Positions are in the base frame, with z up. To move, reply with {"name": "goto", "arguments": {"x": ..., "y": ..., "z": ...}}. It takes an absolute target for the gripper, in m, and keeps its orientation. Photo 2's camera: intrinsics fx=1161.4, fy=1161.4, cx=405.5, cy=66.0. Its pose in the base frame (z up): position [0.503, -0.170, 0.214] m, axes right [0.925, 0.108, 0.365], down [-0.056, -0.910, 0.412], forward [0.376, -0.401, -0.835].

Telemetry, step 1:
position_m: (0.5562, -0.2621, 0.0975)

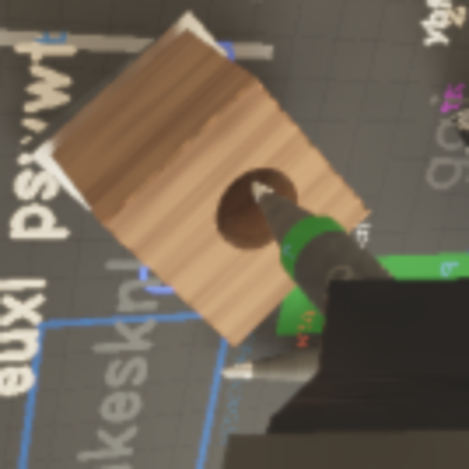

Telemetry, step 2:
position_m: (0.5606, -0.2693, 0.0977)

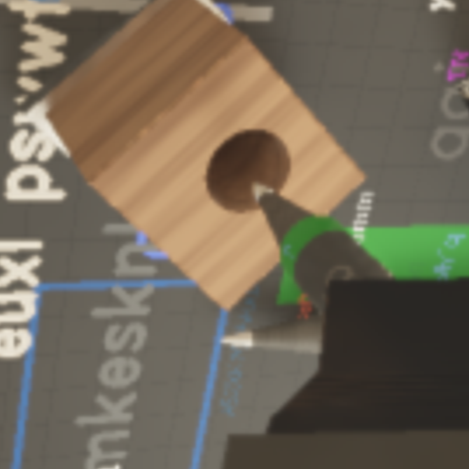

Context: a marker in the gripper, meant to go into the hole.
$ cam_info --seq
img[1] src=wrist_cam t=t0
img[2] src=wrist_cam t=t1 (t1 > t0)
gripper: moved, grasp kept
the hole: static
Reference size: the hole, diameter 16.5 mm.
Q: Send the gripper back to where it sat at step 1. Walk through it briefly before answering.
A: Now at (0.5606, -0.2693, 0.0977)
Move by (-0.0044, 0.0072, -0.0002)
x: 0.5606 - 0.0044 = 0.5562
y: -0.2693 + 0.0072 = -0.2621
z: 0.0977 - 0.0002 = 0.0975
Final answer: {"name": "goto", "arguments": {"x": 0.5562, "y": -0.2621, "z": 0.0975}}

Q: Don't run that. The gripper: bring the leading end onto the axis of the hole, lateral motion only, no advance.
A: {"name": "goto", "arguments": {"x": 0.5615, "y": -0.2689, "z": 0.0976}}
